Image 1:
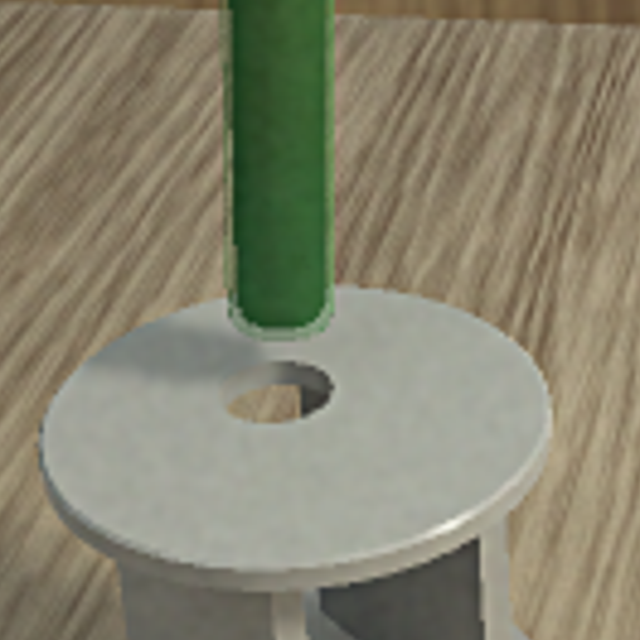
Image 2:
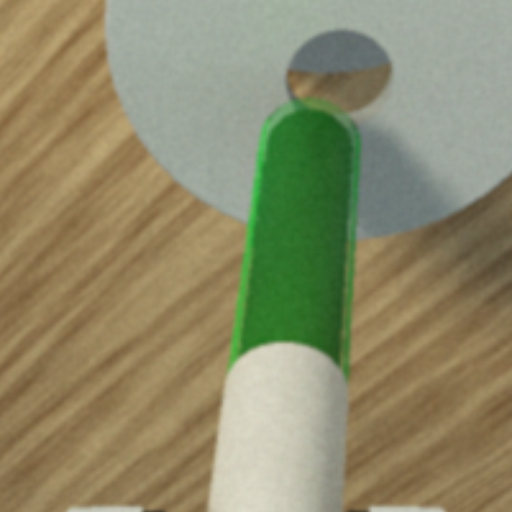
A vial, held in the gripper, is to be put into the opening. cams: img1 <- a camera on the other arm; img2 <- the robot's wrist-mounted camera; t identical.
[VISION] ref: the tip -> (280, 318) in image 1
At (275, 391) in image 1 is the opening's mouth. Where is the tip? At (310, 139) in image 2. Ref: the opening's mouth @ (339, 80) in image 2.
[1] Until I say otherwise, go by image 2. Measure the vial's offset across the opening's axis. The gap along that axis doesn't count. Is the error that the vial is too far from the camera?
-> Yes
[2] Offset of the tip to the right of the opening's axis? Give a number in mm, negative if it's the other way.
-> -3.0
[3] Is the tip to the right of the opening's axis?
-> No
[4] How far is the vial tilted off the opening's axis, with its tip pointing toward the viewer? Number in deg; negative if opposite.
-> -2
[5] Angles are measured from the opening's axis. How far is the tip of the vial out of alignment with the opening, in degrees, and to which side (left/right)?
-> 4 degrees, right
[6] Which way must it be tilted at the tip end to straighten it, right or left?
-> left
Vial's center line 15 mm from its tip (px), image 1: (279, 164)
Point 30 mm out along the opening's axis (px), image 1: (244, 80)
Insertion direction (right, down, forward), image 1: [0.07, 0.86, 0.50]
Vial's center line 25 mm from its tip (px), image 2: (295, 297)
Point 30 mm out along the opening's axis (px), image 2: (353, 272)
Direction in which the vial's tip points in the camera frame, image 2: [0.07, -0.71, 0.70]
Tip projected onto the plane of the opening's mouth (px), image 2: (309, 111)
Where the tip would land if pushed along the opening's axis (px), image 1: (285, 365)
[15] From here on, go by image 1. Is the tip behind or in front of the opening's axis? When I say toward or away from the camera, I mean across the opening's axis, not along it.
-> Behind
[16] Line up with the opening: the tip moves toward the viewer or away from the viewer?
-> Toward
